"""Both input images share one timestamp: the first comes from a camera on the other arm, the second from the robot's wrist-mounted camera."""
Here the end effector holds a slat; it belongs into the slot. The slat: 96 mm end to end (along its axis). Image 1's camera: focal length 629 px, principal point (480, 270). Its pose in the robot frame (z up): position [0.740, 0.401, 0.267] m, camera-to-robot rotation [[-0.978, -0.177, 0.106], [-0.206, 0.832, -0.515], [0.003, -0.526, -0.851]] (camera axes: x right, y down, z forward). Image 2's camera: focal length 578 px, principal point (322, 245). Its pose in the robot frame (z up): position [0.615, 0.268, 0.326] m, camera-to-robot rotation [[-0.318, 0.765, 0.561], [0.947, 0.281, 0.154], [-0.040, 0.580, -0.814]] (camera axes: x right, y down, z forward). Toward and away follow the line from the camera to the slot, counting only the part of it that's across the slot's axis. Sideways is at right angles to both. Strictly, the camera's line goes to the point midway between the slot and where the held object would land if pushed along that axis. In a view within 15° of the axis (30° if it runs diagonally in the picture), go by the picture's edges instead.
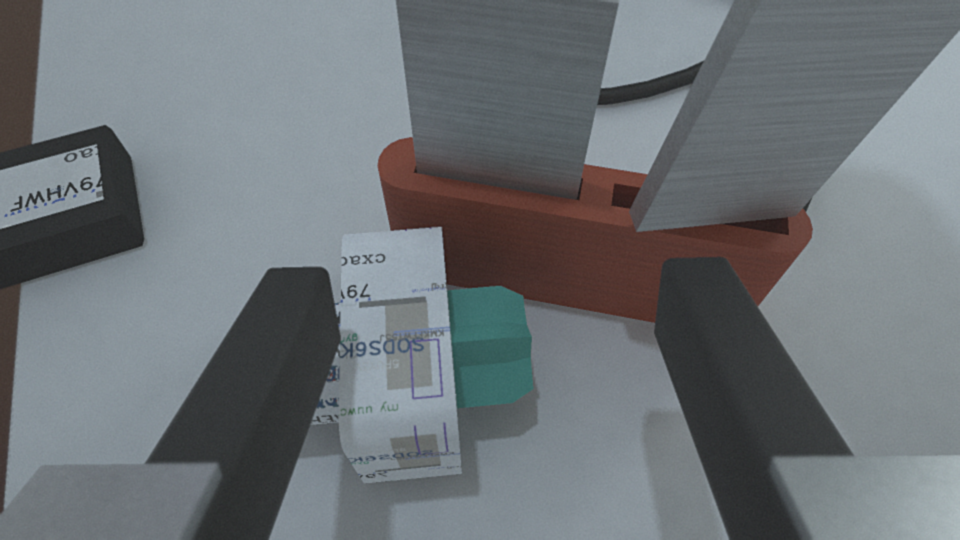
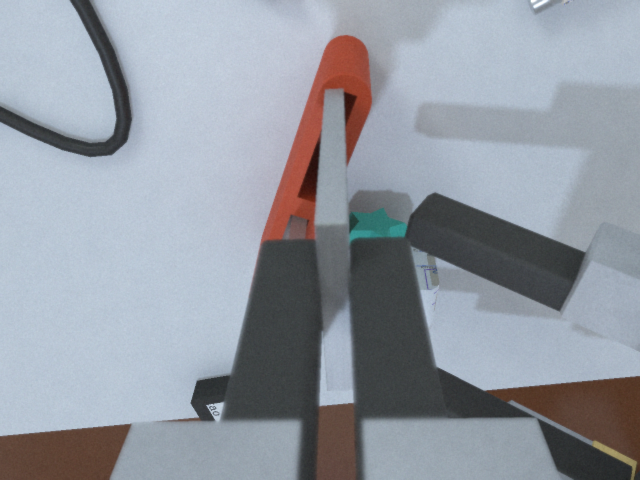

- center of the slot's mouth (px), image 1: (699, 208)
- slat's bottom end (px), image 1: (713, 214)
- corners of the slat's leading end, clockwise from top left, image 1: (628, 212), (784, 197), (794, 216), (636, 232)
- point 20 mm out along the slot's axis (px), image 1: (724, 156)
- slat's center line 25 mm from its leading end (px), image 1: (760, 146)
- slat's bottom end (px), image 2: (337, 150)
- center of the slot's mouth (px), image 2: (325, 149)
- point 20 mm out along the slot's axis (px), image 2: (323, 176)
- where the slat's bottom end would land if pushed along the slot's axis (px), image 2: (337, 146)
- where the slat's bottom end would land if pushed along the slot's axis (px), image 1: (709, 221)
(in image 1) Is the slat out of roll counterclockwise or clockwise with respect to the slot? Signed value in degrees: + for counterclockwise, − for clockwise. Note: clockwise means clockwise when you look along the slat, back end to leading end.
+22.2
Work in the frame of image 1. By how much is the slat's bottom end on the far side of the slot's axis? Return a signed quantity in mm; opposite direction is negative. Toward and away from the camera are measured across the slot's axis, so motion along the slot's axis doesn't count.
-2.6
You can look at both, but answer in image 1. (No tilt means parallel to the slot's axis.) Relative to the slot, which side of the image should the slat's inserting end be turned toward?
Right
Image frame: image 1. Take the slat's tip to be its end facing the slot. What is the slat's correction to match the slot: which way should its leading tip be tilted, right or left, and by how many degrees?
Right, 4.8 degrees
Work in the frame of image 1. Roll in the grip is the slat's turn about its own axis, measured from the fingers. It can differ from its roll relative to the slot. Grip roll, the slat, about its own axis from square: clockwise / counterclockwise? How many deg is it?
1.1° counterclockwise
